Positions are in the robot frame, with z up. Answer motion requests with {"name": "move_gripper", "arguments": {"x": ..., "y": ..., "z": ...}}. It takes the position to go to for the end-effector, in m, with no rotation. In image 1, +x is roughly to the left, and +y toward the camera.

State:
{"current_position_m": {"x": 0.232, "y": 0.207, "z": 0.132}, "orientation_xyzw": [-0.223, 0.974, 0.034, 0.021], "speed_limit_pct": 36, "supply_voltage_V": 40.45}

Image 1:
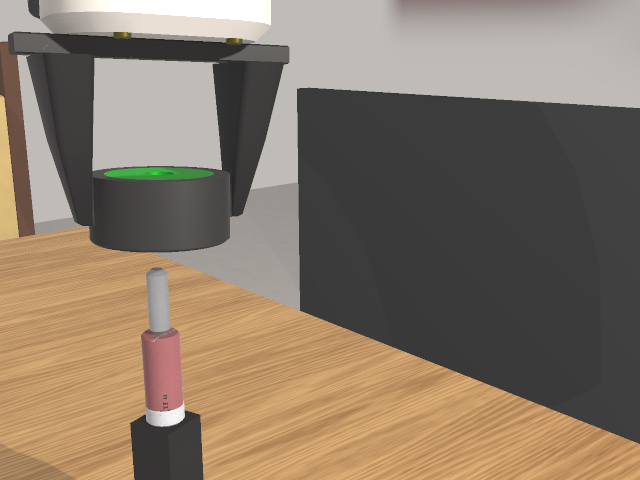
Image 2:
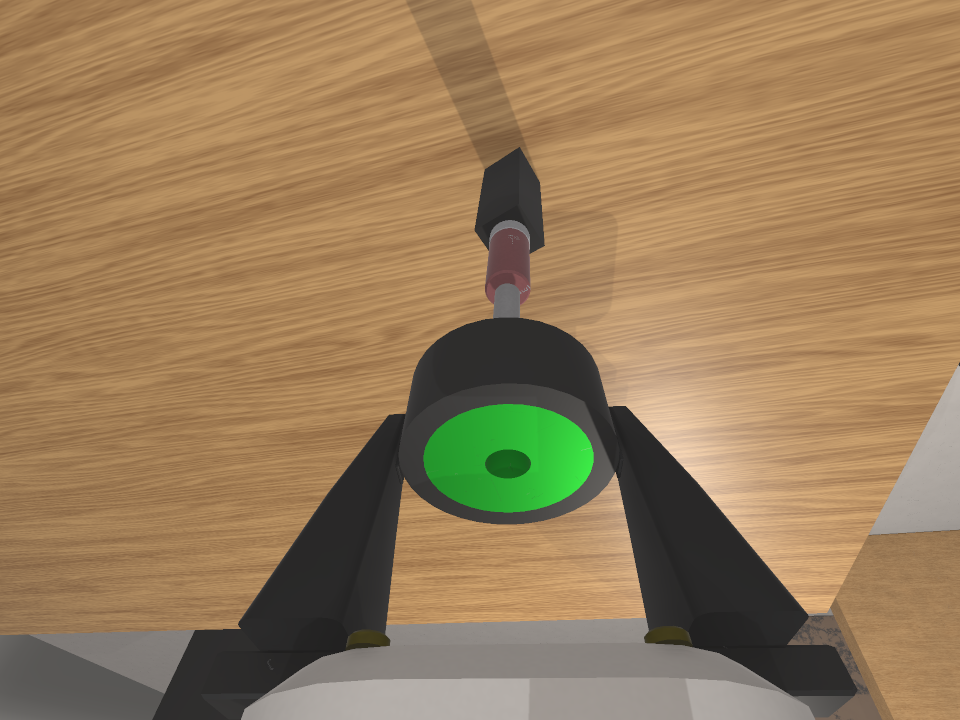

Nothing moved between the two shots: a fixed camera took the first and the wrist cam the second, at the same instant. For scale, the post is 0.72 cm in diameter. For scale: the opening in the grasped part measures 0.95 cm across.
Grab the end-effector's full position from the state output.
{"x": 0.232, "y": 0.207, "z": 0.132}
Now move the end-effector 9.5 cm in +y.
{"name": "move_gripper", "arguments": {"x": 0.232, "y": 0.302, "z": 0.132}}
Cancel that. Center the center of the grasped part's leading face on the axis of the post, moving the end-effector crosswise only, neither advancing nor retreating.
{"name": "move_gripper", "arguments": {"x": 0.235, "y": 0.201, "z": 0.132}}
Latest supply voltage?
40.45 V
